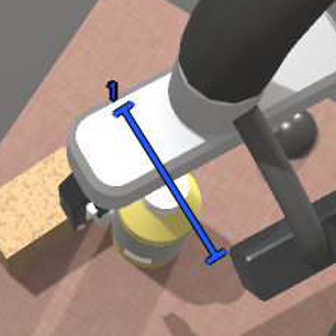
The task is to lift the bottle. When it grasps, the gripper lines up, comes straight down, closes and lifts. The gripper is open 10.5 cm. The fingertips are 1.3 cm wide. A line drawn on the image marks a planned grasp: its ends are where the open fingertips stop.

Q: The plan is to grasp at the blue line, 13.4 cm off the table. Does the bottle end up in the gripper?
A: No.
